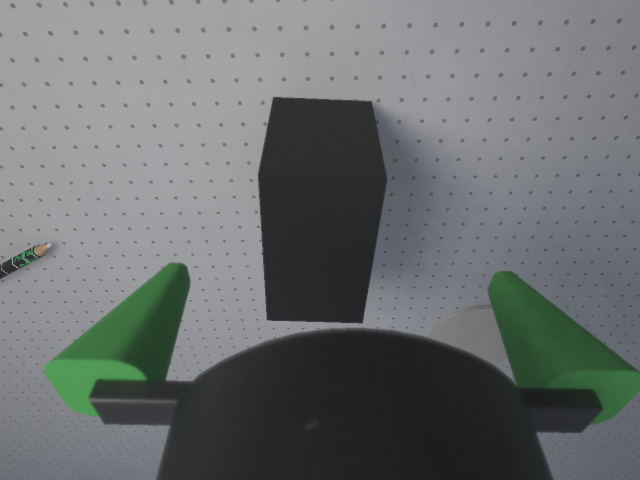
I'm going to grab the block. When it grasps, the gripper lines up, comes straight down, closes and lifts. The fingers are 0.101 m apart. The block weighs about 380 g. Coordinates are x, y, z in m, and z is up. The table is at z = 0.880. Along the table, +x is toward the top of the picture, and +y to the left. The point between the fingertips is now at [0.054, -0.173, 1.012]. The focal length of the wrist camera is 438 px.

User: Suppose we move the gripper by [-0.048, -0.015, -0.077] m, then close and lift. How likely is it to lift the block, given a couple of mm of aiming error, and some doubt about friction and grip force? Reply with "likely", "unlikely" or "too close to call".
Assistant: too close to call

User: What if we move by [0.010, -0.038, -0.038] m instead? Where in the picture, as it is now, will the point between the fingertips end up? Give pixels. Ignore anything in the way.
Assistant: [438, 189]

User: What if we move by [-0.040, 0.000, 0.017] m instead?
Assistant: [338, 386]

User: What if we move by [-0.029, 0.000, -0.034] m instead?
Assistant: [336, 267]

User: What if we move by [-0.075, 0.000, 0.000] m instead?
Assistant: [335, 393]

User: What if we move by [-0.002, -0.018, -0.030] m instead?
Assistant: [385, 224]

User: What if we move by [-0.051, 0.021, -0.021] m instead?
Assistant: [287, 322]

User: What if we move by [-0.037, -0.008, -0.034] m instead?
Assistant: [353, 278]

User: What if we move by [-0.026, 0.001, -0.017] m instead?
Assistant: [334, 292]
